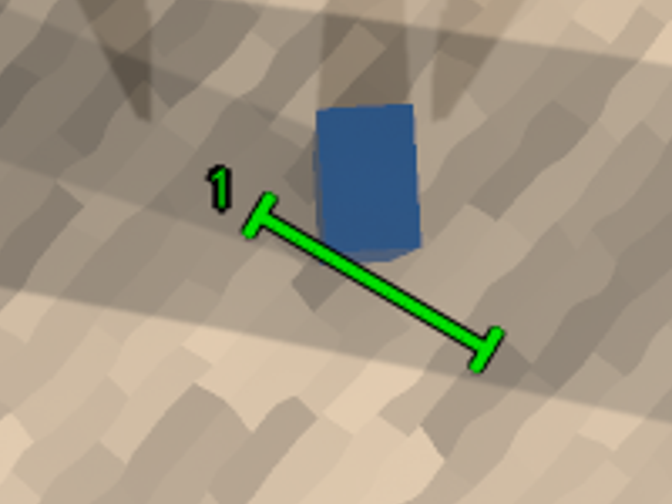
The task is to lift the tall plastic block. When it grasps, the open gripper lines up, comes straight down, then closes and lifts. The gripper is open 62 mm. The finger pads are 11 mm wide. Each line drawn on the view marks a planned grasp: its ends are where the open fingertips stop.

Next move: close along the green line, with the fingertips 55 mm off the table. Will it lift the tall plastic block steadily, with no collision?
No
